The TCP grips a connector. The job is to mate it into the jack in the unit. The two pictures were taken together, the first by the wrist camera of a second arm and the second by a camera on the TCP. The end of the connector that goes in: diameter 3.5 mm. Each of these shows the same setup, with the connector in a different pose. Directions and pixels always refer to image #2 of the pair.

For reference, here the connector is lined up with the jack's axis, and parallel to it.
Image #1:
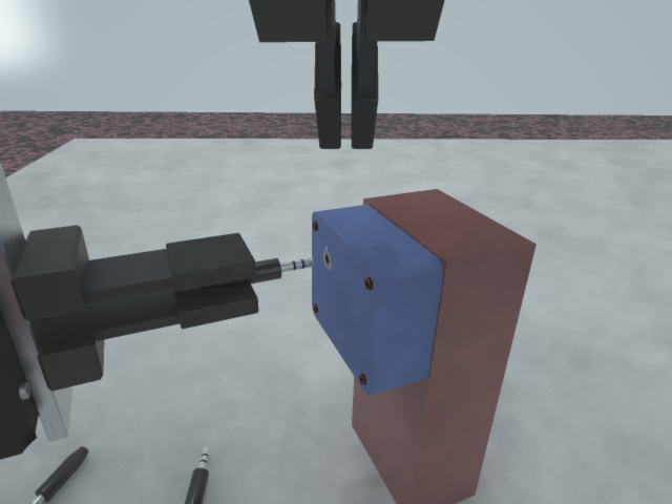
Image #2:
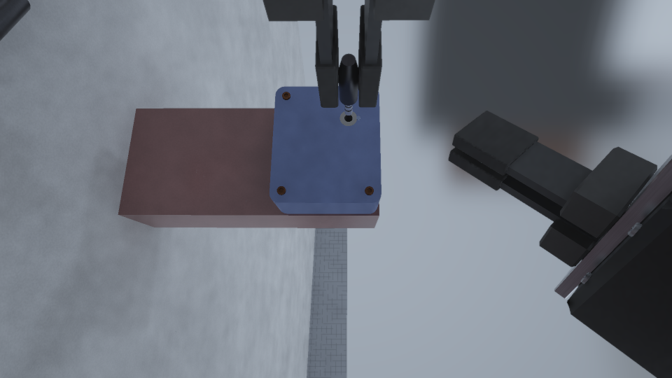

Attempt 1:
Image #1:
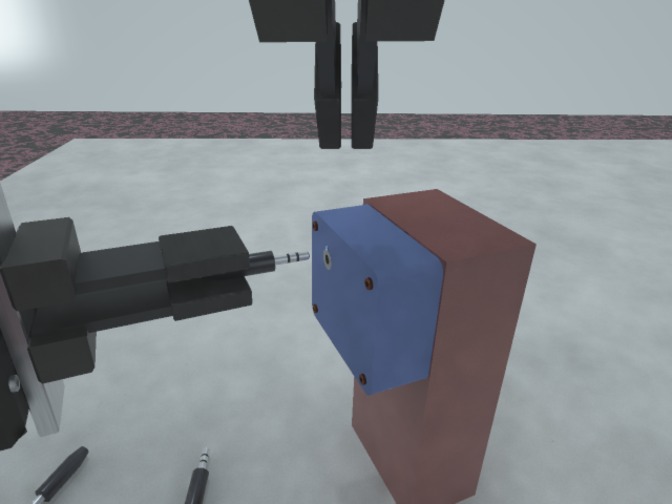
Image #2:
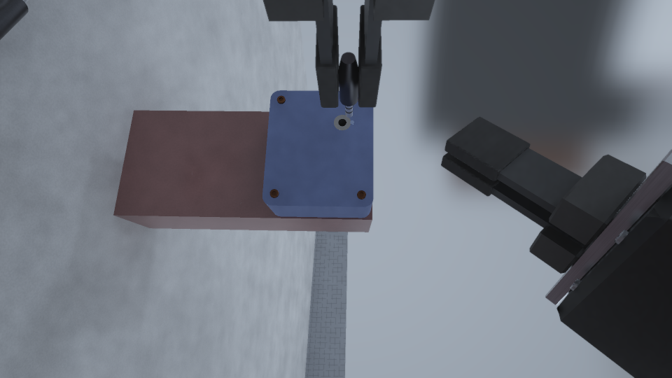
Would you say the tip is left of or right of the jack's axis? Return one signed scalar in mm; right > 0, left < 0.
3

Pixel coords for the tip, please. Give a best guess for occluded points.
[349, 114]

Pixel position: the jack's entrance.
[342, 122]

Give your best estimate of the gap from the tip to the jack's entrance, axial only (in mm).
8 mm

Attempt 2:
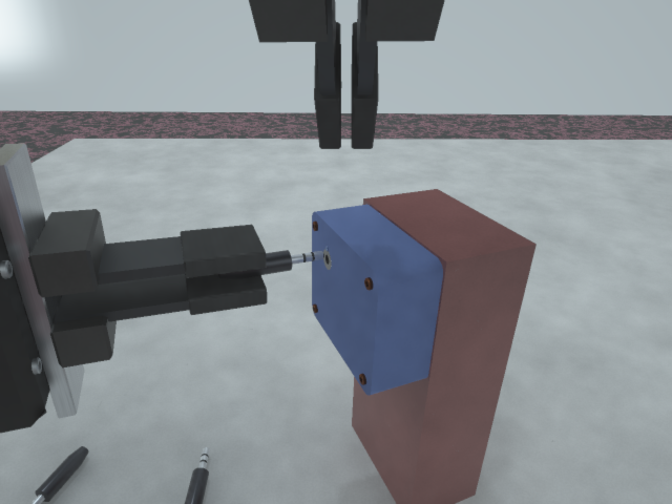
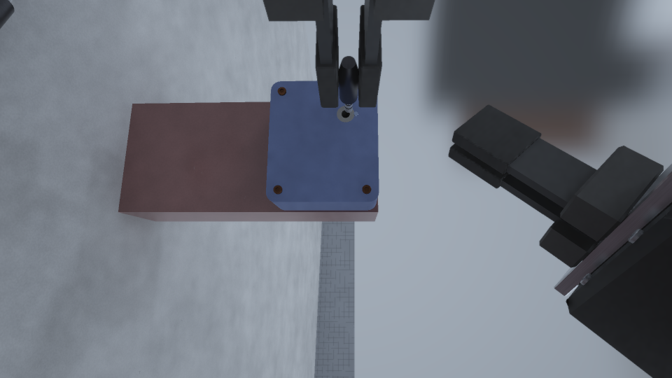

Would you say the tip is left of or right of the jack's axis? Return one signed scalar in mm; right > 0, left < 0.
1

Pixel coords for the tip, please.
[348, 109]

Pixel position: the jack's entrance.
[345, 114]

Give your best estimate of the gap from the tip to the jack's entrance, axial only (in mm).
1 mm
